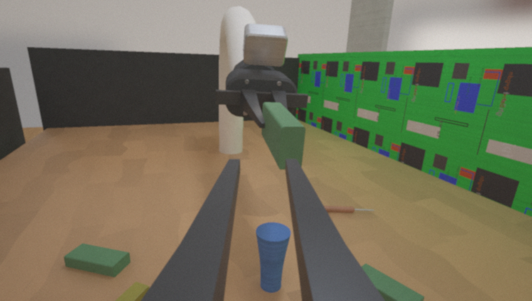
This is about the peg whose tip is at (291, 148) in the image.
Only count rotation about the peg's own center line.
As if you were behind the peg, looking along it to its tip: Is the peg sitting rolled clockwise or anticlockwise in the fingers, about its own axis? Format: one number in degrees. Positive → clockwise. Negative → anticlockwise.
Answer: 1
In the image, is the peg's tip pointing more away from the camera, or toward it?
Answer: Toward
